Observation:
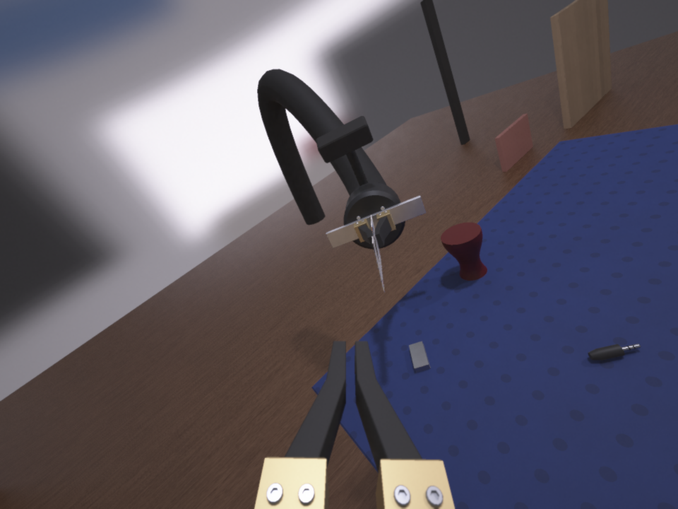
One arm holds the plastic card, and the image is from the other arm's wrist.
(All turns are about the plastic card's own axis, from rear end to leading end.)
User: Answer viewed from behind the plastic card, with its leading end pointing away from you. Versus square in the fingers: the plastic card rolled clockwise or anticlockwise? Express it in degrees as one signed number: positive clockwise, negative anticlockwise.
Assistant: -9

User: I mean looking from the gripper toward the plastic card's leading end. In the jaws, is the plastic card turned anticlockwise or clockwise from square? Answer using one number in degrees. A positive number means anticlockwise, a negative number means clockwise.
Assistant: 9

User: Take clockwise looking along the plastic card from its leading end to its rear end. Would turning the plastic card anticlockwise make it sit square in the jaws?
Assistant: yes

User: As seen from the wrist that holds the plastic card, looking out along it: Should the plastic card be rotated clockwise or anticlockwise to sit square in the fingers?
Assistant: clockwise

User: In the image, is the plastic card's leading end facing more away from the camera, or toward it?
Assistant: toward
